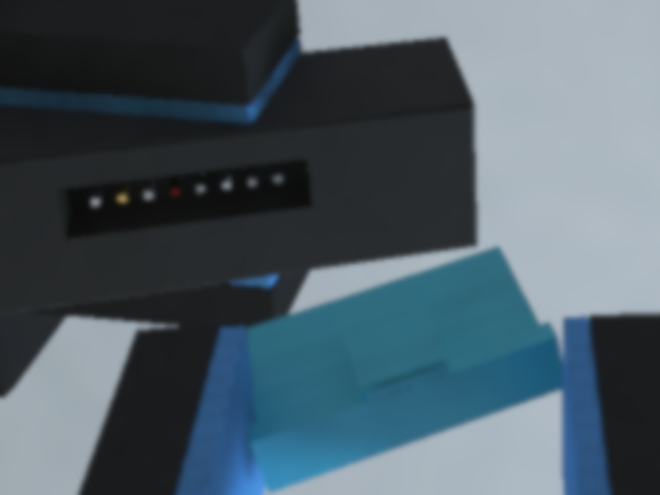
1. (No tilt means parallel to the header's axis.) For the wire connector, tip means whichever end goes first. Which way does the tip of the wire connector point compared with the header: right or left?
Left
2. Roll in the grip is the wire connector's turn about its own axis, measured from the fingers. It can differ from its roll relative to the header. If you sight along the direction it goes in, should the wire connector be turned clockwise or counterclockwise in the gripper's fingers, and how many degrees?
Clockwise, 9 degrees
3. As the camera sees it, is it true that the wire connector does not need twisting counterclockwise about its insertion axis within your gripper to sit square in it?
Yes
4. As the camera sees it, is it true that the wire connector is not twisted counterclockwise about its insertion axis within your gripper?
No
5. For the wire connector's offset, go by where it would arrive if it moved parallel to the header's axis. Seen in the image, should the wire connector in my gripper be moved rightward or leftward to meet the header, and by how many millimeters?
Leftward, 15 mm
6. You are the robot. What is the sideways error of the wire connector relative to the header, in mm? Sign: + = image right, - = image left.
+15 mm
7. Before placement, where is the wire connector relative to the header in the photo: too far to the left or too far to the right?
It's too far to the right.
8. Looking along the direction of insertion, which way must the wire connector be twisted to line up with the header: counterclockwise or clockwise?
clockwise
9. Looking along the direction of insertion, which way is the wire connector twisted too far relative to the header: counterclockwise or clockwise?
counterclockwise
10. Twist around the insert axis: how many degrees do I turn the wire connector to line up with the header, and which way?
9°, clockwise
